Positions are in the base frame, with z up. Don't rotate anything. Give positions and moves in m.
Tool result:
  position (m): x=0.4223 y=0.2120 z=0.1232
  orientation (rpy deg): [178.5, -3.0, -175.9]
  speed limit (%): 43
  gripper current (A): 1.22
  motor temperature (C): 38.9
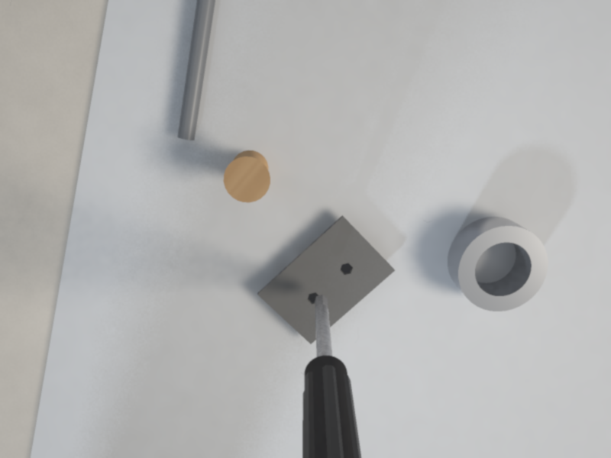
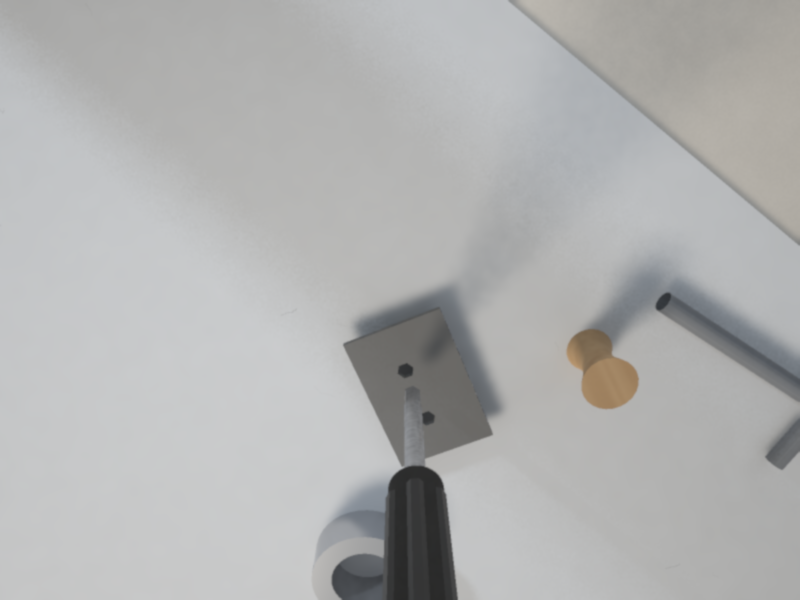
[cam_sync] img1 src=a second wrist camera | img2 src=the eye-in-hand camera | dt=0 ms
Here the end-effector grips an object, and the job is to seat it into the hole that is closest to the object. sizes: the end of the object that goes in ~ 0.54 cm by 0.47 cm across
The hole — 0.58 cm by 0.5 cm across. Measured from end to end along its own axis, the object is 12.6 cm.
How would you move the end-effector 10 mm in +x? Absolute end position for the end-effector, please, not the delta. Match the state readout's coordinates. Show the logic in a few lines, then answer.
Now at x=0.4223 y=0.2120 z=0.1232
Move by x=0.0100 y=0.0000 z=0.0000
x: 0.4223 + 0.0100 = 0.4323
y: 0.2120 + 0.0000 = 0.2120
z: 0.1232 + 0.0000 = 0.1232
Answer: x=0.4323 y=0.2120 z=0.1232
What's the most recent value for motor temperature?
38.9 C
